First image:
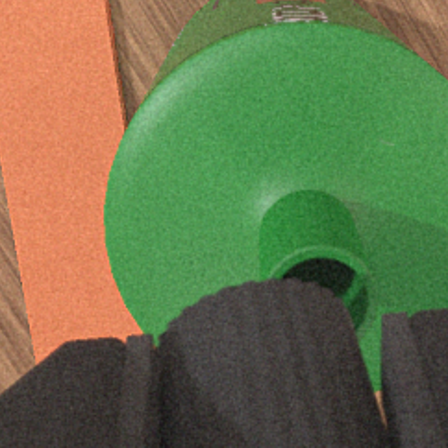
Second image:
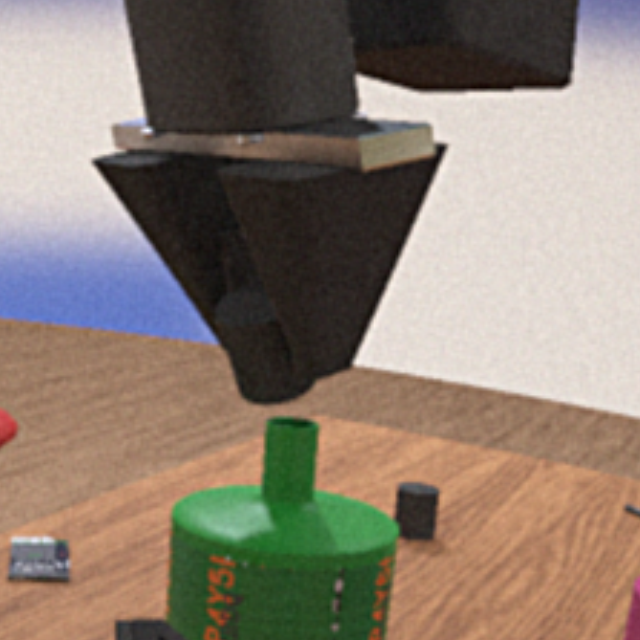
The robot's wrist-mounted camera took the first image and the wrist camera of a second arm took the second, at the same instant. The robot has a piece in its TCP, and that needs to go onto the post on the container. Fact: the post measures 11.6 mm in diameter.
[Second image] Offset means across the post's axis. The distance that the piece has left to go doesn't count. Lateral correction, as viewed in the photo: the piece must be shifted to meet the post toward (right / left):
Right
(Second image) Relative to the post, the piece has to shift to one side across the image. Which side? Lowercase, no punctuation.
right
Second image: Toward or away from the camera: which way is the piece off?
Away from the camera
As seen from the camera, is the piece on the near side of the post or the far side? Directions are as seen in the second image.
far
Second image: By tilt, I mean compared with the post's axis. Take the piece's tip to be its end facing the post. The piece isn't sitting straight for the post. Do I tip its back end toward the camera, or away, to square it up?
Away
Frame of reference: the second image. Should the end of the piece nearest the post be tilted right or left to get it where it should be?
left
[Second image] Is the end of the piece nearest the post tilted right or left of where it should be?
right
